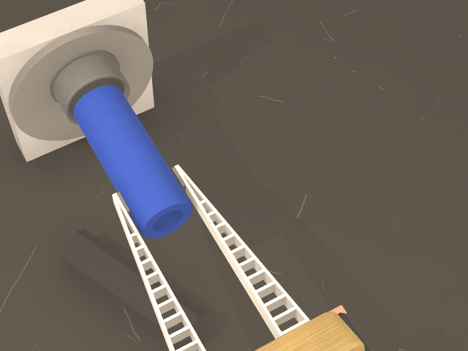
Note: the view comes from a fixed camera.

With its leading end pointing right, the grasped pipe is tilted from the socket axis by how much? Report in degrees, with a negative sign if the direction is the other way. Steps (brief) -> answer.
Leading end at [98, 104]
50 mm back along its center line: [132, 161]
If it were straight, that would be at [132, 162]
The difference has a component of 0.2 px right
At about 1.62 px/mm, that's 0.2 / 1.62 = 0.1 mm
Its back end leans asin(0.1 / 50) = 0° that way
=> 0
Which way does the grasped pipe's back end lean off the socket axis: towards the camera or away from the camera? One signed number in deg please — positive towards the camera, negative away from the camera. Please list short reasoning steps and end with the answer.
If it were straight, the grasped pipe would be seen about 55° from end-on
It's seen about 55° from end-on
Its back end leans 55 - 55 = 0°
=> 0
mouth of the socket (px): [98, 101]
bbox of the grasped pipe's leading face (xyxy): [73, 85, 122, 123]
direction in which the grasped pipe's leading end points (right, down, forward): [-0.50, -0.74, 0.45]
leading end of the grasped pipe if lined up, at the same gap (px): [99, 103]
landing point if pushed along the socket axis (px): [97, 102]
